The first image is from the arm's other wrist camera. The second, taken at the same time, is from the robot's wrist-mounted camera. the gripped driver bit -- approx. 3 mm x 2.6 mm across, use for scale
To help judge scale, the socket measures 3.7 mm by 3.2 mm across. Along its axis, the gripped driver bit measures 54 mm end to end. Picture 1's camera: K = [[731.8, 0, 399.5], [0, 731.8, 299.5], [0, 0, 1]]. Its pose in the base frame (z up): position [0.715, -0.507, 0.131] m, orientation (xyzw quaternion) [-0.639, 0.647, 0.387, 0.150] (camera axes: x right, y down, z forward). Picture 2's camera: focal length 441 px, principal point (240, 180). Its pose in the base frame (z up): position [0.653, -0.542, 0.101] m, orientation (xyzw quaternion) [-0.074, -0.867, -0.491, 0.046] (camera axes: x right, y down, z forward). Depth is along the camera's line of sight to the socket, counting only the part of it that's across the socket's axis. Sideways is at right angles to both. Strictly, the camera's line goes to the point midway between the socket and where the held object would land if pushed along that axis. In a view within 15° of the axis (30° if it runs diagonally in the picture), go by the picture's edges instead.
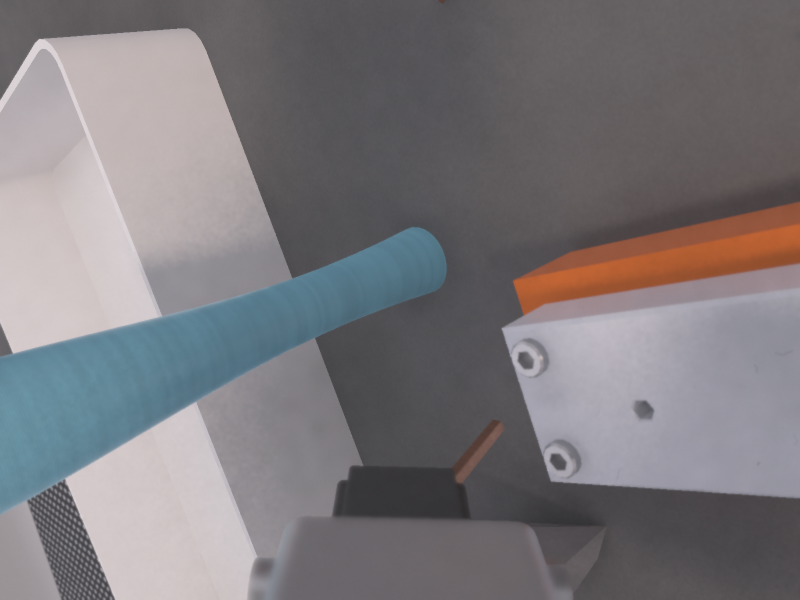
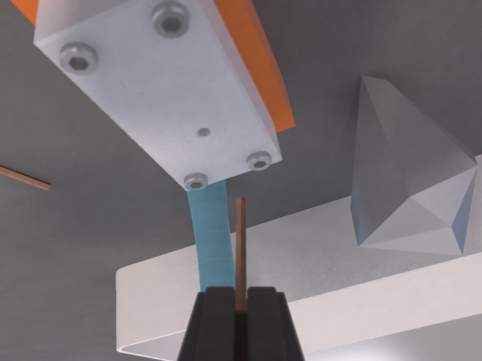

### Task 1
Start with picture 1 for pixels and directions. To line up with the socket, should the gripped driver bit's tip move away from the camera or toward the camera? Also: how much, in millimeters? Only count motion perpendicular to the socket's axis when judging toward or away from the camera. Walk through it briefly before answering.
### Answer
Picture 1: tip at (496, 426), socket at (642, 410)
Picture 2: tip at (240, 199), socket at (203, 133)
Let g be the gap along the axis, d the offset away from picture 1's camera, and s the offset downward in picture 1
s ≈ -12.2 mm
In picture 1 it looks 20.3 mm out along the axis: 0.62 g + 0.78 d + 0.06 s = 20.3
In picture 2 it looks 7.8 mm across the axis (right is positive): 0.74 d + 0.67 s = 7.8
Solving: g = 6.8 mm, d = 21.6 mm
=> Toward, 21.6 mm
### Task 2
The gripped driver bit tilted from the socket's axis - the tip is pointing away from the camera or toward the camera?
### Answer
Away
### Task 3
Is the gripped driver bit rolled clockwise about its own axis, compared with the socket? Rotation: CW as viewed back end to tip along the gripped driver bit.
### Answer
Yes
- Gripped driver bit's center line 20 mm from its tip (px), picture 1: (456, 475)
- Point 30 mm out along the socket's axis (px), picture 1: (533, 505)
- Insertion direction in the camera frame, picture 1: [0.69, -0.31, 0.65]
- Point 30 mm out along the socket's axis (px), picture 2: (219, 247)
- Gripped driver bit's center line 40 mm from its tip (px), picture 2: (240, 326)
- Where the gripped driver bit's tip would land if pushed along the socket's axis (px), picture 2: (237, 179)
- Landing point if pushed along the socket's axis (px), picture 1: (518, 411)
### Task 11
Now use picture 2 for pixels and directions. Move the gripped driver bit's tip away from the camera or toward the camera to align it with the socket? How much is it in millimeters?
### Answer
Toward, 23.9 mm
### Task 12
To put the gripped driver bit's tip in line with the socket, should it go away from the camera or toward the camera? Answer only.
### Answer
Toward
